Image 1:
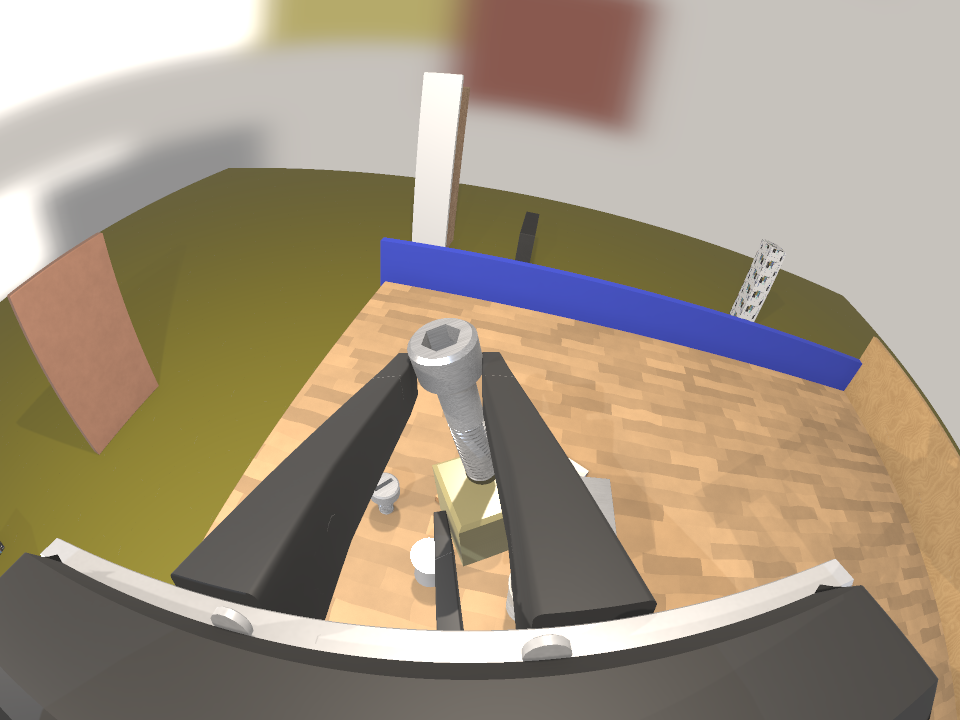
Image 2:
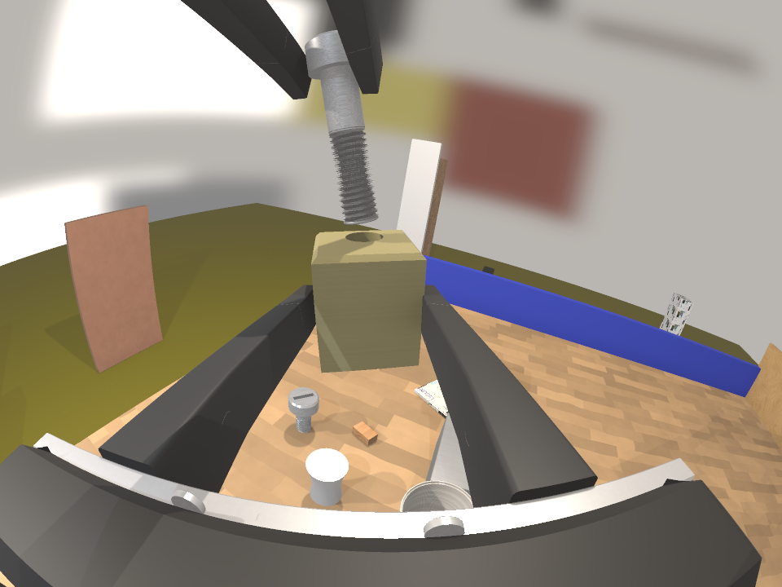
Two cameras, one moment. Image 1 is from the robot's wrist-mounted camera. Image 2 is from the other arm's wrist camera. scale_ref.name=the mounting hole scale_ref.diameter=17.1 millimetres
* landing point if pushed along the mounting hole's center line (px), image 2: x=361, y=238
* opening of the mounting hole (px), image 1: x=482, y=470
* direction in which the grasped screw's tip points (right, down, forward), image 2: [0.14, 0.91, 0.38]
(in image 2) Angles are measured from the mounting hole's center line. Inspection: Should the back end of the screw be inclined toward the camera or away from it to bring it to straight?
The back end should be inclined 3° toward the camera.
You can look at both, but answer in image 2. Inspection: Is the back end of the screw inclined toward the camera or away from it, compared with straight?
The back end is inclined 3° away from the camera.
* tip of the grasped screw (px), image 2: x=361, y=220
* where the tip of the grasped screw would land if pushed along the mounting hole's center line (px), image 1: x=481, y=476
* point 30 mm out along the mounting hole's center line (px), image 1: x=482, y=435
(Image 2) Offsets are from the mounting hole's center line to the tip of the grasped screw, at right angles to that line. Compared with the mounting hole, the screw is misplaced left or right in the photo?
Left
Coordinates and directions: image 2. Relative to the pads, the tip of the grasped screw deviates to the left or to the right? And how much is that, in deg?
right, 10°
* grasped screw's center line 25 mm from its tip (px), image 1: x=472, y=437
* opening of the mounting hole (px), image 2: x=364, y=236
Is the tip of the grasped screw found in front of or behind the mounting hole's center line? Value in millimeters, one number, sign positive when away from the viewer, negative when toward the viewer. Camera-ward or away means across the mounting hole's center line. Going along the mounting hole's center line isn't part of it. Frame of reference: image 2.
-3.6
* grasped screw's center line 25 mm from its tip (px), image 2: x=352, y=164
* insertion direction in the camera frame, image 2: [-0.02, 0.91, 0.42]
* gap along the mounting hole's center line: 8.1 mm
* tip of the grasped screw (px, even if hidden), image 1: x=481, y=468
